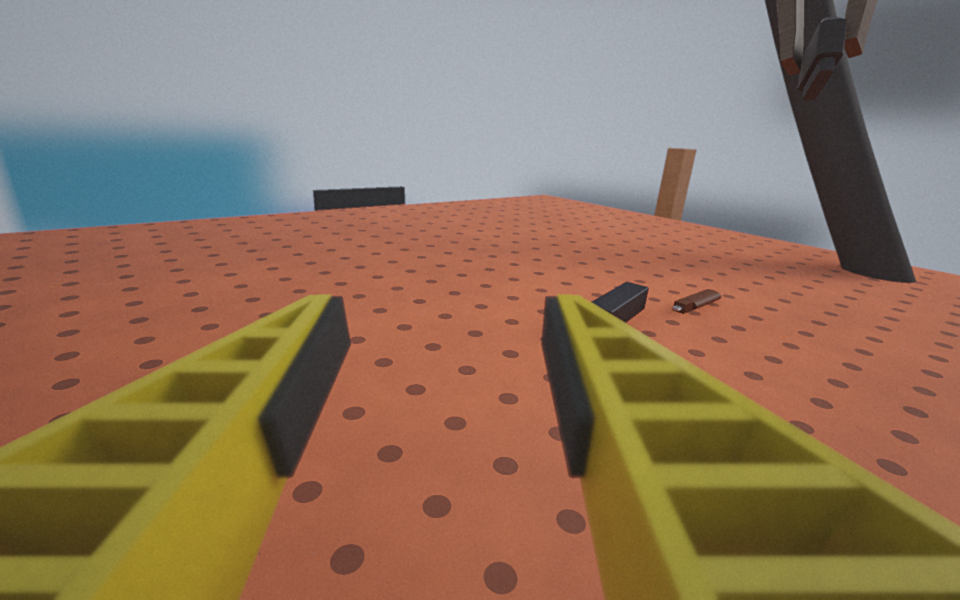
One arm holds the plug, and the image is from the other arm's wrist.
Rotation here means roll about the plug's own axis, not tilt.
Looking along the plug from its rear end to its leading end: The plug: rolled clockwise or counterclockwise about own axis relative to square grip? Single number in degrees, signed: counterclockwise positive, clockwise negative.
28

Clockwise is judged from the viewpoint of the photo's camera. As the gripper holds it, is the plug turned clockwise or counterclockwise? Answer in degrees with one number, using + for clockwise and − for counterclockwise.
28
